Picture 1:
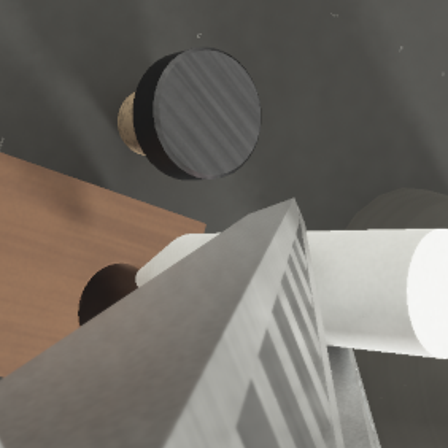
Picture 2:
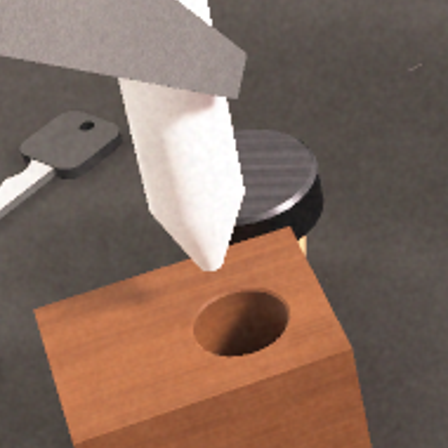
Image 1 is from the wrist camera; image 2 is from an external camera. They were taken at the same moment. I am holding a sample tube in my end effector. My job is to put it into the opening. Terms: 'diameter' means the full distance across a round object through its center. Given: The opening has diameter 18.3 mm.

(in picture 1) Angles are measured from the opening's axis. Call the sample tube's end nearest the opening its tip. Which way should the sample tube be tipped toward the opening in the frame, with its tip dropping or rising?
rising
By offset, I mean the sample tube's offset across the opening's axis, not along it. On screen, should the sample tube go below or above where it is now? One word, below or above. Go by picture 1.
below
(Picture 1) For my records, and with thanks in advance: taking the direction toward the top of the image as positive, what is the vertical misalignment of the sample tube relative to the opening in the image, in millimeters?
+6.5 mm
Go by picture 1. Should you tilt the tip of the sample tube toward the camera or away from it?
away
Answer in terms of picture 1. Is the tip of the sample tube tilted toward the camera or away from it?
toward
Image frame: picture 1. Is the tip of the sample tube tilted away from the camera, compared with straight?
No
